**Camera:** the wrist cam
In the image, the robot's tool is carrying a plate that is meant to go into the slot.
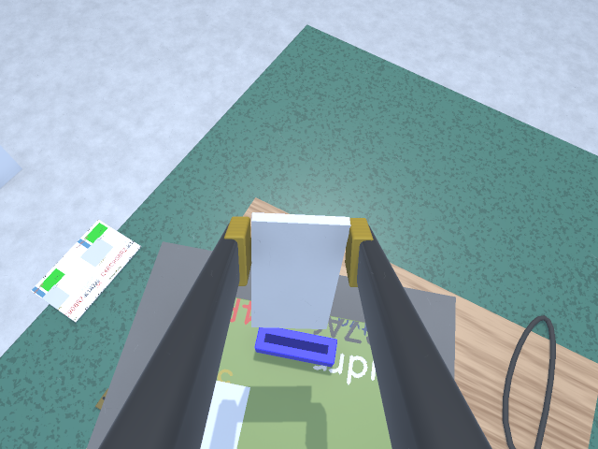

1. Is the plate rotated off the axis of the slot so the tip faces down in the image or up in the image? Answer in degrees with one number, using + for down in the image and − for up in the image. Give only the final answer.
17.6

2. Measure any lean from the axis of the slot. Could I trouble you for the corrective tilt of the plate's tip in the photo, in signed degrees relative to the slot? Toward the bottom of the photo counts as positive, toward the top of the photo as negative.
-17.6°

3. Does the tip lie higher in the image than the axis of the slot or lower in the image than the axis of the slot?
higher

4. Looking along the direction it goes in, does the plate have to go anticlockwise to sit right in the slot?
No

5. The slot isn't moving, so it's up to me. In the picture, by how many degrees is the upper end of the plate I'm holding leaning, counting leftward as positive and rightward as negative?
-2.2°
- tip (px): (289, 324)
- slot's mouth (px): (296, 343)
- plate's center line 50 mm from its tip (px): (298, 247)
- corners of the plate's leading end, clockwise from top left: (252, 319), (325, 321), (326, 329), (251, 327)
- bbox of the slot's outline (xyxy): [263, 333, 328, 354]
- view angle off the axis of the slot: 11.6 deg
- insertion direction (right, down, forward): [-0.04, 0.45, 0.89]
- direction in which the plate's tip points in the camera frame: [-0.08, 0.70, 0.71]

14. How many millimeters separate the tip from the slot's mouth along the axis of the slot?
Can't tell exactly when looking along the axis: probably 17 to 41 mm. A look from the side would help.
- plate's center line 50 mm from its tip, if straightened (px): (292, 287)
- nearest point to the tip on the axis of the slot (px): (299, 326)
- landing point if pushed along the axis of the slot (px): (287, 341)
